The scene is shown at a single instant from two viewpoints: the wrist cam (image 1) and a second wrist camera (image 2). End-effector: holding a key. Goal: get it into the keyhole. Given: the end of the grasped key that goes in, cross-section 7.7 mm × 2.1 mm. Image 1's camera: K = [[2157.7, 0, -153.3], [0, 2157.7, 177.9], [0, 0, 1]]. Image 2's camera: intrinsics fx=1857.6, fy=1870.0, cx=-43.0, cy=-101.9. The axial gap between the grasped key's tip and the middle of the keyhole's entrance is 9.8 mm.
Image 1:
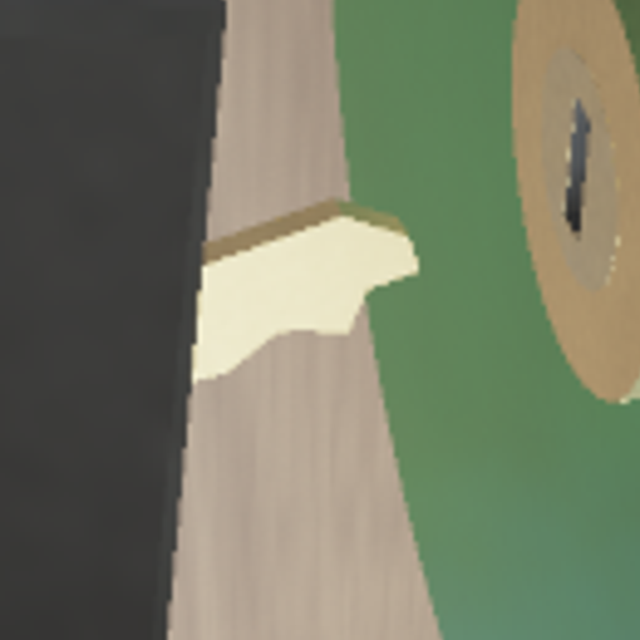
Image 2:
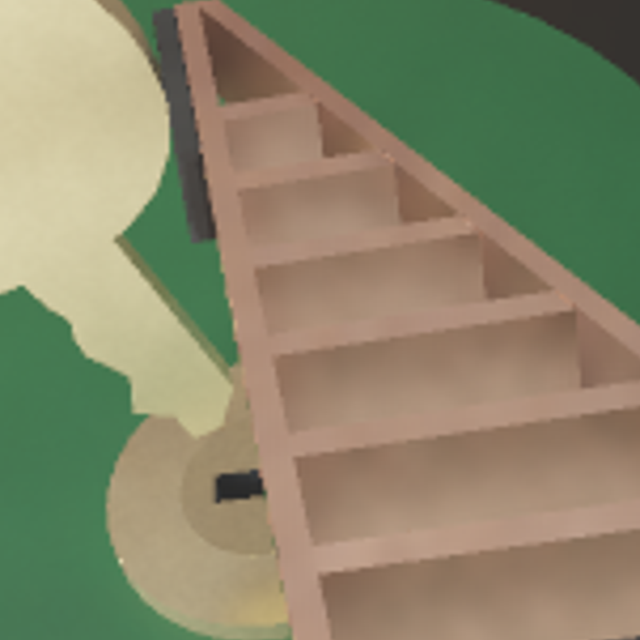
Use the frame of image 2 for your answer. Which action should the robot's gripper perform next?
Swing the key's back end 15 degrees right, pivoting on its tip. Roll it 7 degrees clockwise, as seen from its back end. Move the key 3 mm right and 2 mm away from the camera. Then slide it straight in.
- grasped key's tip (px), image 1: [408, 244]
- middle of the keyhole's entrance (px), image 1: [577, 169]
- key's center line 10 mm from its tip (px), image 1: [236, 304]
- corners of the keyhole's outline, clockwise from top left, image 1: [576, 93], [591, 121], [579, 243], [564, 213]
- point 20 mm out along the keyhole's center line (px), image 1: [216, 209]
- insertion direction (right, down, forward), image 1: [0.99, -0.11, -0.05]
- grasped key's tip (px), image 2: [205, 421]
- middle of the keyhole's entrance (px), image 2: [265, 482]
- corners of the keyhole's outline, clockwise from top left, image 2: [213, 475], [317, 460], [319, 489], [213, 503]
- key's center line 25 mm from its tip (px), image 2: [28, 209]
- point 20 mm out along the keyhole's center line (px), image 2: [199, 297]
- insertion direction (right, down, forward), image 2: [0.32, 0.82, 0.48]
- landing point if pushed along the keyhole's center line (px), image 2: [238, 508]
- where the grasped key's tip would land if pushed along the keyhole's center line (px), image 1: [586, 224]

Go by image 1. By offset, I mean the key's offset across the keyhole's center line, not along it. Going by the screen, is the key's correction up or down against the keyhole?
The correction is up on the screen.

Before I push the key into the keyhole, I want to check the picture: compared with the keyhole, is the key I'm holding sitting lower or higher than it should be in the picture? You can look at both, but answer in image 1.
lower
